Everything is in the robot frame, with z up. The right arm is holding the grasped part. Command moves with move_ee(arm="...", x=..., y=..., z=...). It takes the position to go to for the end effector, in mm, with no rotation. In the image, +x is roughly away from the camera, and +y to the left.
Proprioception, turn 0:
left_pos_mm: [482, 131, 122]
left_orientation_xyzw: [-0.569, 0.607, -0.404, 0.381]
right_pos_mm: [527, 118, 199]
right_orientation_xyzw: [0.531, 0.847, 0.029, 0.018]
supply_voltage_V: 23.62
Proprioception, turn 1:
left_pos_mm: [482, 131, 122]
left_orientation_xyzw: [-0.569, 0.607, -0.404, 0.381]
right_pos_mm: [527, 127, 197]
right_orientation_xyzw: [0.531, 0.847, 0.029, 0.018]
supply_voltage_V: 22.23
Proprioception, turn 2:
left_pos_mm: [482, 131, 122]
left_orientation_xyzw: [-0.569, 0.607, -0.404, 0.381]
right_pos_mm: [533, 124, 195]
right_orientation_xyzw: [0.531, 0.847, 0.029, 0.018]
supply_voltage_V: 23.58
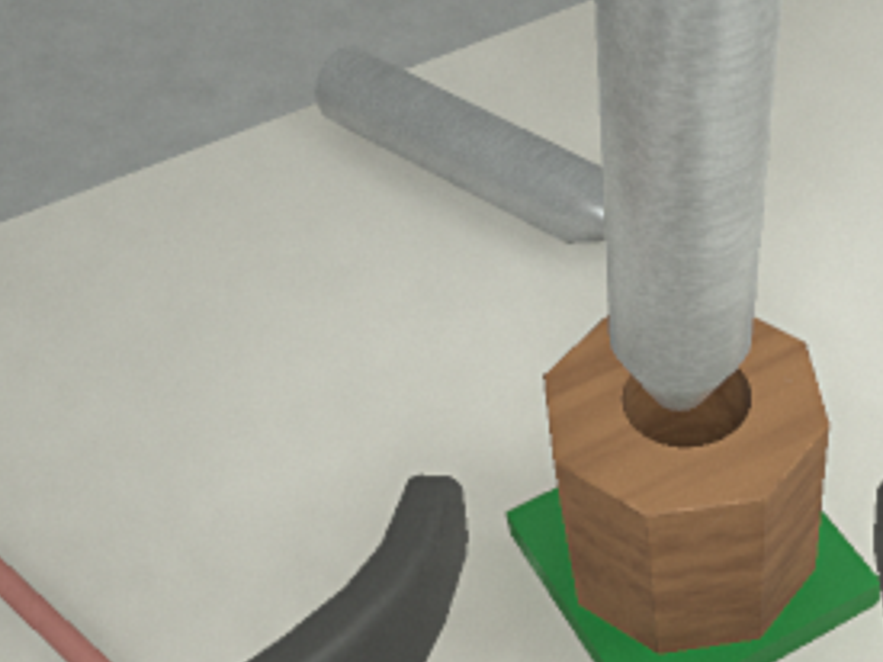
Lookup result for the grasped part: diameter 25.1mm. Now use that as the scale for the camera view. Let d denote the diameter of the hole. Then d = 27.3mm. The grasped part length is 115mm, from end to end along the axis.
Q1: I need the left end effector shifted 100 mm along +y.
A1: move_ee(arm="left", x=482, y=231, z=122)
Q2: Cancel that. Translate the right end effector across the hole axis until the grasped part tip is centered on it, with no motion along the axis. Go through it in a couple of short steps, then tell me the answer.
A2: Now at [533, 124, 195]
Move by [19, -2, 0]
x: 533 + 19 = 552
y: 124 - 2 = 122
z: 195 + 0 = 195
=> move_ee(arm="right", x=552, y=122, z=195)
